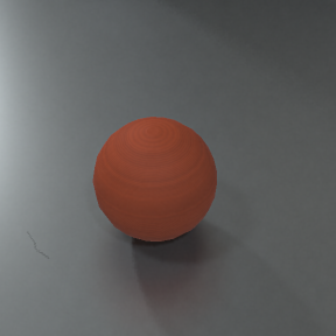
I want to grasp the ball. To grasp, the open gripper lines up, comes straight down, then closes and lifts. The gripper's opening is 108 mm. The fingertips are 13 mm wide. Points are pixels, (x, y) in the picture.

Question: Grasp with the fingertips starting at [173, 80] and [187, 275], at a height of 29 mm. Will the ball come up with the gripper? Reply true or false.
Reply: true
